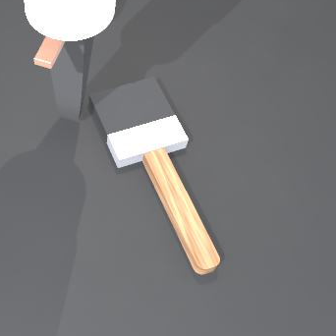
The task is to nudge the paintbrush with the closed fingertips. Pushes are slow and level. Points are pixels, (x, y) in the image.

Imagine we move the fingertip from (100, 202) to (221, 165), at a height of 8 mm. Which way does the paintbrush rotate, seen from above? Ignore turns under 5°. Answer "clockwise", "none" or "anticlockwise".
anticlockwise
